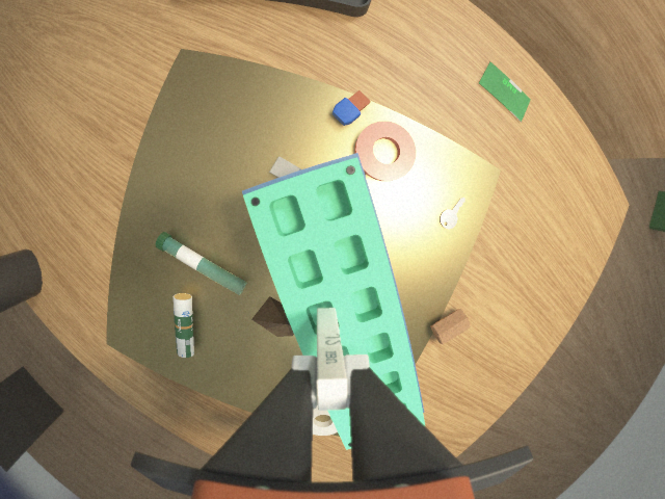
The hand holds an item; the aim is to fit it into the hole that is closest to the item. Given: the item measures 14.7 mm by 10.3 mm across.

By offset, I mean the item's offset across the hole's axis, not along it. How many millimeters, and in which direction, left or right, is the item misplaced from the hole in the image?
2 mm, right
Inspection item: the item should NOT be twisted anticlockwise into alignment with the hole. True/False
False
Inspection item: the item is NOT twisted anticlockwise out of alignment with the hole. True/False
True
